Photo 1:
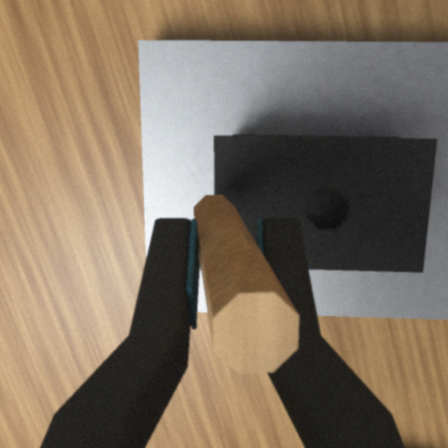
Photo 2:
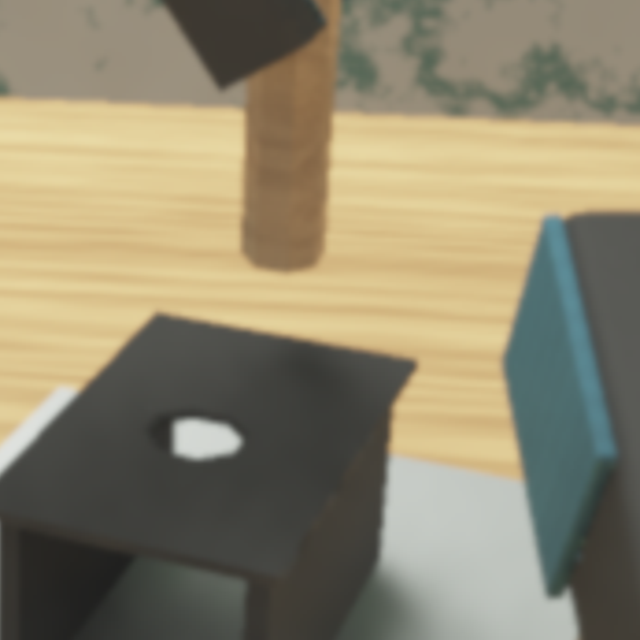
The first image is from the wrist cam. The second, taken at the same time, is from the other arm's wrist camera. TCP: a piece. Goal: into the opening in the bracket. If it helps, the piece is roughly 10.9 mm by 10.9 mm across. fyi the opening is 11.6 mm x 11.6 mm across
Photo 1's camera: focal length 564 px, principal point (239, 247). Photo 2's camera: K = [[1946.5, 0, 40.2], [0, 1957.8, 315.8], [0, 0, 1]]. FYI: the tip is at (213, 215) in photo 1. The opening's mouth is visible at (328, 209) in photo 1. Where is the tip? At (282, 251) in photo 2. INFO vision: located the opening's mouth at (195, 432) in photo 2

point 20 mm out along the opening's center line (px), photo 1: (336, 226)
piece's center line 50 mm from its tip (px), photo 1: (231, 264)
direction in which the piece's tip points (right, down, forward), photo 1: [-0.11, -0.24, 0.97]
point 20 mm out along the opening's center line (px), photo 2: (201, 289)
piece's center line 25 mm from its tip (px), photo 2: (290, 90)
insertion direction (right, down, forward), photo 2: [0.00, 0.91, 0.41]
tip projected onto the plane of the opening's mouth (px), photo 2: (277, 337)
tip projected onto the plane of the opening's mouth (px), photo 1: (218, 205)
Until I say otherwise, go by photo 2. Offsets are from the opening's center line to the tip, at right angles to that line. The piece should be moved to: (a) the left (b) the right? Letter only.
a
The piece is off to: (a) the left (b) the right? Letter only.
b
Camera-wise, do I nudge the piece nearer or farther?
nearer
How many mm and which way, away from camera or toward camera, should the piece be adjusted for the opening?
30.3 mm toward the camera.
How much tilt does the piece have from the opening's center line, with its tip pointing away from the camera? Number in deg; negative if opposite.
10
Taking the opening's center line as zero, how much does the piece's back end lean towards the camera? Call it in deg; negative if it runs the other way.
10
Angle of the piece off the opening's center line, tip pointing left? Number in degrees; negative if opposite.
-1
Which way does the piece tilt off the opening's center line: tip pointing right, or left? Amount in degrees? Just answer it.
right, 1°
